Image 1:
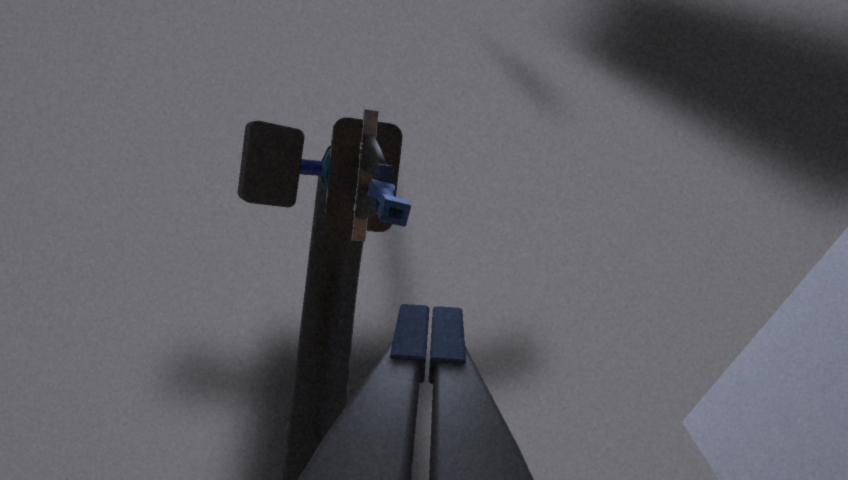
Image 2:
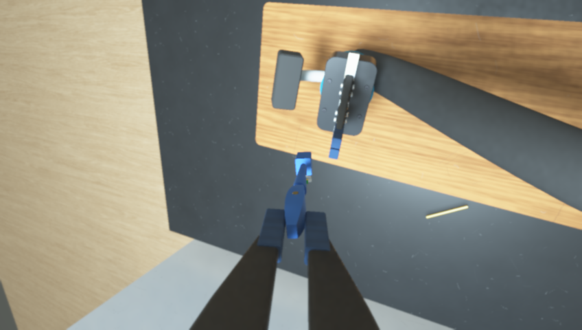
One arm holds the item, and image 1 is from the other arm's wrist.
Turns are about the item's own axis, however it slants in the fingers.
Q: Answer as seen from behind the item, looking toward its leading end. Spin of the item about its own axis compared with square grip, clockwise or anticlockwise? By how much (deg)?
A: 8° anticlockwise
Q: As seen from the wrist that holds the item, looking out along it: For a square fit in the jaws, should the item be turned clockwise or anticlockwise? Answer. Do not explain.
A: Clockwise
